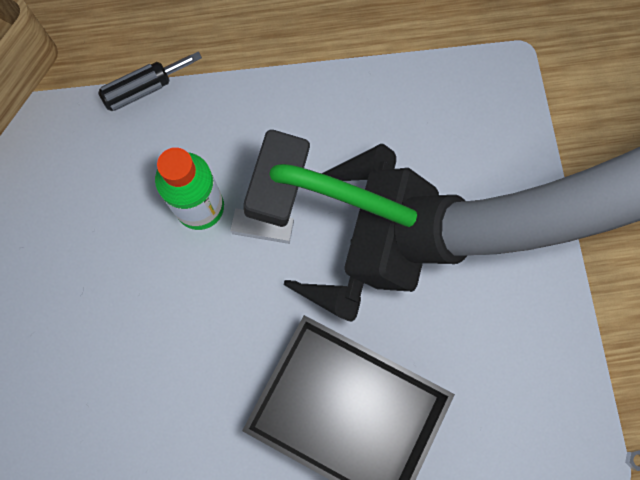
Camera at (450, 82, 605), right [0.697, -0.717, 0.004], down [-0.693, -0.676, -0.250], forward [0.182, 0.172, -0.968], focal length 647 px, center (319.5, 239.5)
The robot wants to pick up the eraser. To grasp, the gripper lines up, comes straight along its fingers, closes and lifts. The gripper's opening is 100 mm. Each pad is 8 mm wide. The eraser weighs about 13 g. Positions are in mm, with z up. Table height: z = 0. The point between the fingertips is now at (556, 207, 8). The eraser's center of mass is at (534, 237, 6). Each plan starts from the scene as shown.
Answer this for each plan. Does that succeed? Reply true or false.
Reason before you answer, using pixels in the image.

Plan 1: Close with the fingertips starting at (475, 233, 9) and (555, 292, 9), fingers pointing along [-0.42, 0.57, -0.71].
Open fingertips: (221, 272) and (238, 172)
Their height above the table: 9 mm
Way in: clear.
The fingers overlap it by 8 mm from their tips.
Width at the pads: 22 mm
Once gripped, the pads press on it head-on.
Weight: about 13 g
Center of mass: (262, 226)
The pads can hold that.
Answer: true

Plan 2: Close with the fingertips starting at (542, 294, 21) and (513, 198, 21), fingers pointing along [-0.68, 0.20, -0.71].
Open fingertips: (226, 176) and (275, 266)
Their height above the table: 21 mm
Way in: clear.
Between the pads: nothing. They close 8 mm to the side of it.
Answer: false

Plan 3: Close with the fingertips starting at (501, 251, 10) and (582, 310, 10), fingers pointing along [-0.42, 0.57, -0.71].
Open fingertips: (227, 239) and (244, 142)
Their height above the table: 10 mm
Way in: clear.
The fingers overlap it by 7 mm from their tips.
They meet a corner or a slope.
That's too steep for friction to hold.
Answer: false
